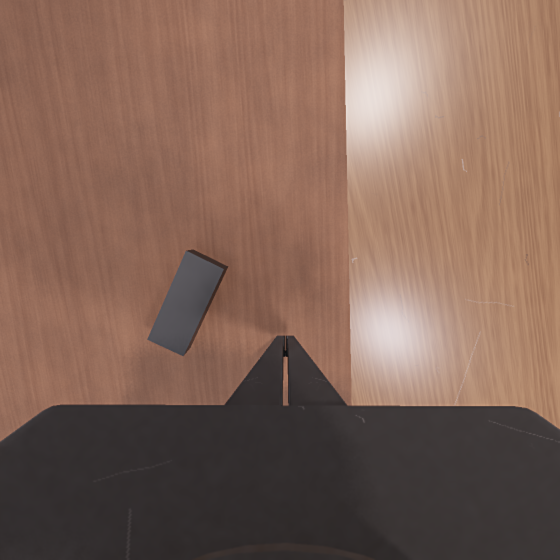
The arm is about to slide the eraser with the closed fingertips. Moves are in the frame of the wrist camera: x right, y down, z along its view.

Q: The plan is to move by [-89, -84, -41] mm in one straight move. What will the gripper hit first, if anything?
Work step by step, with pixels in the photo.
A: Path of the gripper's tip: [285, 338] to [89, 170]
Height above the table: 7 mm to 35 mm
Nothing is in the way.
Answer: Nothing

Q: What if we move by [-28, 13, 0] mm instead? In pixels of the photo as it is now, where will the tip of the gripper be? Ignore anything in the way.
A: [238, 360]

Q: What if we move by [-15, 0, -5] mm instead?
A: [258, 340]
